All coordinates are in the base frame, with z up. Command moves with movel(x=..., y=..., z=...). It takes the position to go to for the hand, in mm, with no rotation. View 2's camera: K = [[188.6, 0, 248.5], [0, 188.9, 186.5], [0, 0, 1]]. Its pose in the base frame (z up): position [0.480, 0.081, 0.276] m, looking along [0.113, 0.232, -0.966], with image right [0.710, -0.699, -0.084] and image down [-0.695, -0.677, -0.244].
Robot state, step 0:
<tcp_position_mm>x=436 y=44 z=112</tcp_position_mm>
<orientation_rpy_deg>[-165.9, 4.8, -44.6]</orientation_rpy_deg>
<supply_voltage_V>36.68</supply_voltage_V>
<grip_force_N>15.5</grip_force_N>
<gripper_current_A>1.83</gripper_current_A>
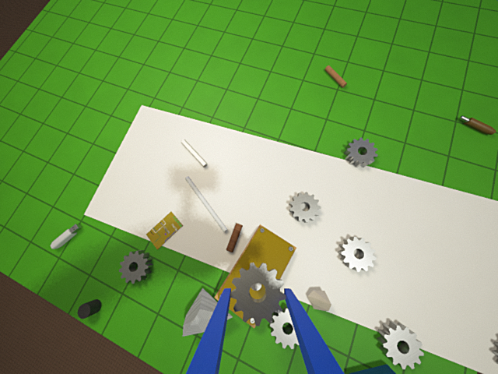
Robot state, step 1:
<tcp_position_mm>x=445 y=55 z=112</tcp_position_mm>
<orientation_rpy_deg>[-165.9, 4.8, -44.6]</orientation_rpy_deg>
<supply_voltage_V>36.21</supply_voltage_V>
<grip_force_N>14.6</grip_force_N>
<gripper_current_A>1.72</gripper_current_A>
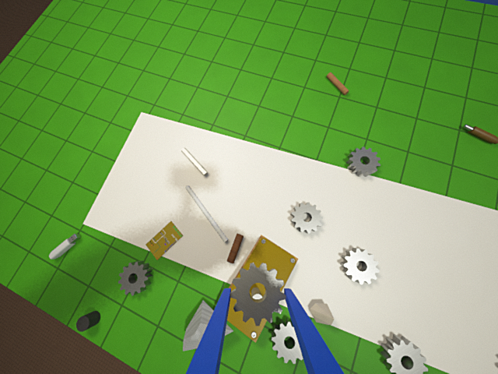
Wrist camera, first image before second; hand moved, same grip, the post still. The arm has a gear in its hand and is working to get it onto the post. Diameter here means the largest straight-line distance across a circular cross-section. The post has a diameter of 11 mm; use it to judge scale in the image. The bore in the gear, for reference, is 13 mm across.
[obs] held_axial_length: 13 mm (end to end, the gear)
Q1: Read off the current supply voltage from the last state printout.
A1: 36.21 V

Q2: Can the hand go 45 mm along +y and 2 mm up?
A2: movel(x=445, y=100, z=114)

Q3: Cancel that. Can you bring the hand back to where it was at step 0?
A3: movel(x=436, y=44, z=112)
